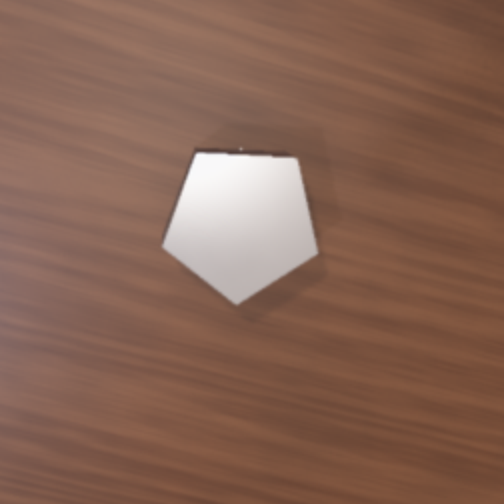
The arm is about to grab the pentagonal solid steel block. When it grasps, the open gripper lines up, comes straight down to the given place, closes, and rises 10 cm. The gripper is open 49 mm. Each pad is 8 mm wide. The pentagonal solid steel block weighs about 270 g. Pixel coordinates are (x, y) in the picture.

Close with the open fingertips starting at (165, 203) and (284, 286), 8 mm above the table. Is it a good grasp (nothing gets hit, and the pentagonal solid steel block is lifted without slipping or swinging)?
Yes
